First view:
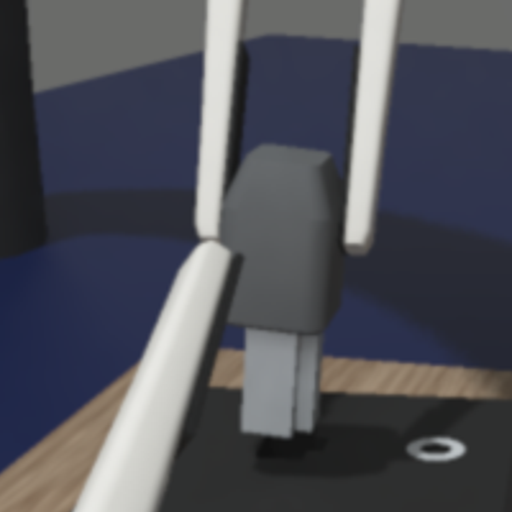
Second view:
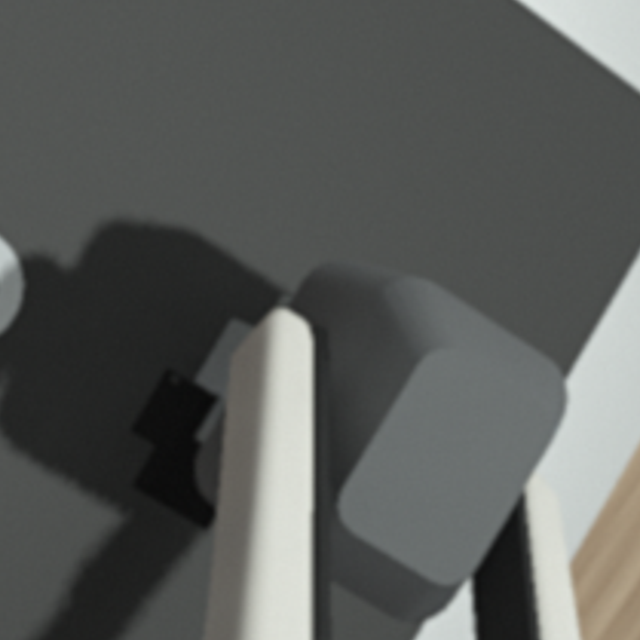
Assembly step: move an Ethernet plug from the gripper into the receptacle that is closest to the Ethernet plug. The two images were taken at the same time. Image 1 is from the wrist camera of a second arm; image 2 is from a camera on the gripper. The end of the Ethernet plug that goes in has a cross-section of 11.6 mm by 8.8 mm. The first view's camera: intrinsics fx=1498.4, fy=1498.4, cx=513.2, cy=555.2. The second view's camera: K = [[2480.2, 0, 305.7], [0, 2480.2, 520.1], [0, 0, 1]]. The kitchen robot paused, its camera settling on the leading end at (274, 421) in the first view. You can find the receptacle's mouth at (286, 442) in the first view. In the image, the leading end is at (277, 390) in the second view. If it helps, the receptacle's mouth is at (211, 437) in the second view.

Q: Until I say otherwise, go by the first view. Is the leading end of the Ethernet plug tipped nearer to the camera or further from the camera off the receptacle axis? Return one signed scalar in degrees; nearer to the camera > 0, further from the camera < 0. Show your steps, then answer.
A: Leading end at (274, 421)
30 mm back along its center line: (287, 201)
If it were straight, that would be at (263, 201)
The difference has a component of 1.4 px further from the camera
At about 1.77 px/mm, that's 1.4 / 1.77 = 0.8 mm
Its tail end leans asin(0.8 / 30) = 2° that way, so its leading end points nearer to the camera
Final answer: 2
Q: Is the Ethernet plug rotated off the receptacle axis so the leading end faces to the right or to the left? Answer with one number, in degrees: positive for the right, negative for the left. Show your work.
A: Leading end at (274, 421)
30 mm back along its center line: (287, 201)
If it were straight, that would be at (263, 201)
The difference has a component of 23.5 px to the right
At about 7.9 px/mm, that's 23.5 / 7.9 = 3.0 mm
Its tail end leans asin(3.0 / 30) = 6° that way, so its leading end points to the left
Final answer: -6
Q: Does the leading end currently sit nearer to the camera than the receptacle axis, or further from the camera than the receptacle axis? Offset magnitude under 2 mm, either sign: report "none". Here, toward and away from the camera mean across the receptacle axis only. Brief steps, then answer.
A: The first view: leading end at (274, 421), receptacle at (286, 442)
The second view: leading end at (277, 390), receptacle at (211, 437)
Let g be the gap along the axis, d the offset away from the first view's camera, and s the offset to the right in the first view
s ≈ -1.5 mm
In the first view it looks 2.9 mm out along the axis: 0.93 g + 0.37 d = 2.9
In the second view it looks -4.9 mm across the axis (down is positive): 1.0 d + 0.08 s = -4.9
Solving: g = 5.0 mm, d = -4.8 mm
Final answer: Nearer
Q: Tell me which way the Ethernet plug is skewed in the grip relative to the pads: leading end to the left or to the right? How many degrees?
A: 5 deg left
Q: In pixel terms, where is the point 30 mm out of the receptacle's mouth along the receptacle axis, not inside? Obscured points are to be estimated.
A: (276, 230)
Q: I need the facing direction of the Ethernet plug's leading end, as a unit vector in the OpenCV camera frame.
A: [-0.12, 0.91, 0.40]
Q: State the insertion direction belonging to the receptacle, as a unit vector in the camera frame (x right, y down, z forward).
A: [-0.02, 0.90, 0.44]
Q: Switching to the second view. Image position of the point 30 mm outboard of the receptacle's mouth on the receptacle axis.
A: (380, 509)
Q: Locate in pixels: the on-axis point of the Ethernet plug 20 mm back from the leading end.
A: (362, 429)
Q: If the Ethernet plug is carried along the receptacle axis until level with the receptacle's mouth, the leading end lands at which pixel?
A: (252, 381)
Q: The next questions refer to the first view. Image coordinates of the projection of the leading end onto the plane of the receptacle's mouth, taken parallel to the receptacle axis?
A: (276, 455)
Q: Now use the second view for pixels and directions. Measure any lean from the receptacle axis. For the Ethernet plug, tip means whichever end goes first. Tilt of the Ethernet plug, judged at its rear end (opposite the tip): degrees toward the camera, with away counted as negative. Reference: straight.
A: 6°
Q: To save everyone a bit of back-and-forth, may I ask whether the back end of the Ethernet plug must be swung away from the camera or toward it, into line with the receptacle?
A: Away
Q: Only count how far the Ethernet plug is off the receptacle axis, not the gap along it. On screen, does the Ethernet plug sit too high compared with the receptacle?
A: Yes
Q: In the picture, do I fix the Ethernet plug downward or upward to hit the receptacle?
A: Fix it downward in the picture.
